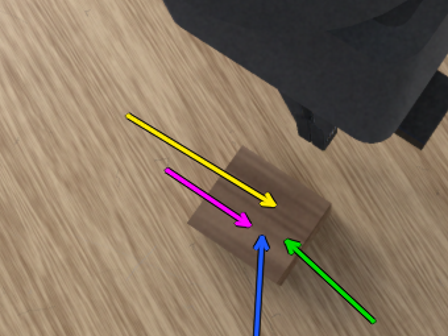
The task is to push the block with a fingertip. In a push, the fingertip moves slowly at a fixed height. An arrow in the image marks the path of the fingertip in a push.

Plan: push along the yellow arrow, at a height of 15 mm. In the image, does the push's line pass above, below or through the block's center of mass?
Above it

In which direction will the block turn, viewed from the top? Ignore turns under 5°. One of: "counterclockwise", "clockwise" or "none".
clockwise
